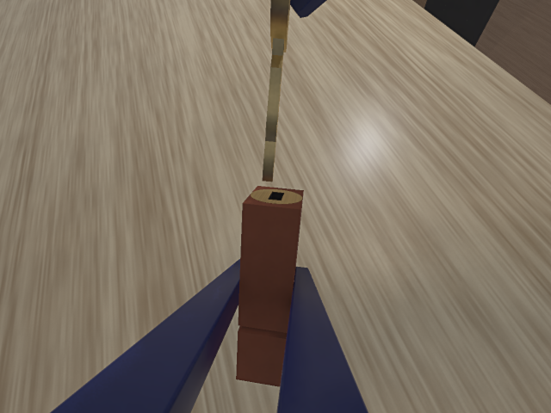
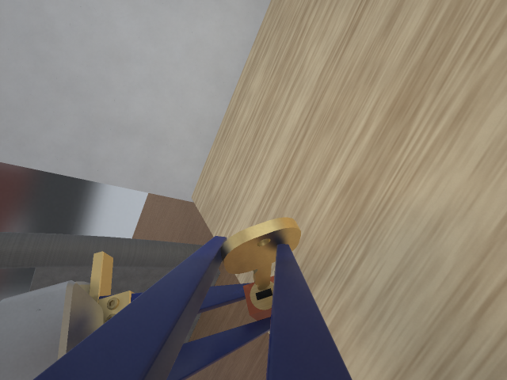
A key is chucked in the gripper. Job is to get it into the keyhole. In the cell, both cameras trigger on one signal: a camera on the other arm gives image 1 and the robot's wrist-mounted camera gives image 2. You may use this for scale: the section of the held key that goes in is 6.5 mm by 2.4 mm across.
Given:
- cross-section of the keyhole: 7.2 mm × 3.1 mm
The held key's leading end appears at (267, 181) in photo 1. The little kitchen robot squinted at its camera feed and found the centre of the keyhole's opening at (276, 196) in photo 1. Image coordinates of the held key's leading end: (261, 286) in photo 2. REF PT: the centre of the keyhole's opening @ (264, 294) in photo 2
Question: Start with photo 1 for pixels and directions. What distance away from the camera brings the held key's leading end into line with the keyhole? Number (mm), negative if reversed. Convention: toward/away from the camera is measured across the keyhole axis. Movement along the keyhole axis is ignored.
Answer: -0.5
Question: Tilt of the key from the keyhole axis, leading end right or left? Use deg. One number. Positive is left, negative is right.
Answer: +1
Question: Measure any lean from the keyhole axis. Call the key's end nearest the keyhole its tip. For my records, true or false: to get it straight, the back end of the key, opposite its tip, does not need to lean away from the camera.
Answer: True
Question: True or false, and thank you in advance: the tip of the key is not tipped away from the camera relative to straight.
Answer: True
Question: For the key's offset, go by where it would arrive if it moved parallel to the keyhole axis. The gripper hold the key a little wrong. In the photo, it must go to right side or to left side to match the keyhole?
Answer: Right side
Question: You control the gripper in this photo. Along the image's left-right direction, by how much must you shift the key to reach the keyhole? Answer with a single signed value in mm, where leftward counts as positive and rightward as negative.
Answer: -2.4 mm
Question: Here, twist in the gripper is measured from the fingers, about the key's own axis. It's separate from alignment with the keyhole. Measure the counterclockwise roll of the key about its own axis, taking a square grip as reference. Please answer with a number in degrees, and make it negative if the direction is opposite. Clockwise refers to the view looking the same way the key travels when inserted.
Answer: +29
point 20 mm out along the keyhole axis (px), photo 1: (282, 107)
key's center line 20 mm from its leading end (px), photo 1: (274, 93)
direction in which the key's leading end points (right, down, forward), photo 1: [-0.09, 0.99, 0.14]
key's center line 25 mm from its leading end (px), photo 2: (261, 267)
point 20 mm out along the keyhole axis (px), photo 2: (256, 283)
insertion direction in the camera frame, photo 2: [0.17, 0.55, 0.82]
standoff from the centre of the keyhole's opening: 3.4 mm
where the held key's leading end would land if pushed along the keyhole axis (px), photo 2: (262, 288)
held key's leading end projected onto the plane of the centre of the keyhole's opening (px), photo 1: (266, 194)
